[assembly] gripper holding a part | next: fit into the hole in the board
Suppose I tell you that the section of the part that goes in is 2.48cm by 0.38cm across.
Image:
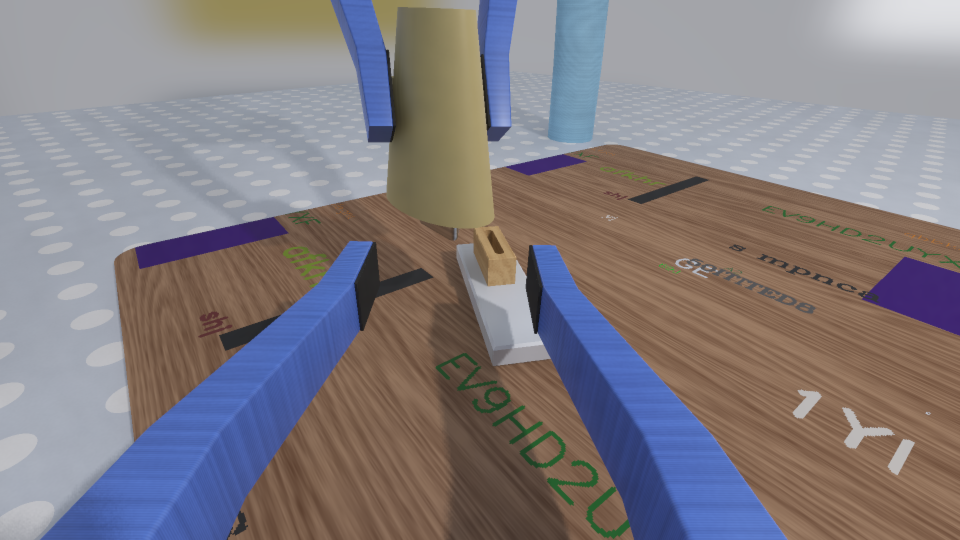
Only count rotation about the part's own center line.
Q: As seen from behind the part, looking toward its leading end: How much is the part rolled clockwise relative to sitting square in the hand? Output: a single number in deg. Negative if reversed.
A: -24
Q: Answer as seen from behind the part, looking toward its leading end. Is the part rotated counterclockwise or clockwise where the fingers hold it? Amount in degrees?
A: counterclockwise, 24°
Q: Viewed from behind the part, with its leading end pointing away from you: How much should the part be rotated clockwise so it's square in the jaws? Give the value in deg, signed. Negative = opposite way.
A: 24
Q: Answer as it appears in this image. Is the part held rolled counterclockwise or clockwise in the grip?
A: counterclockwise
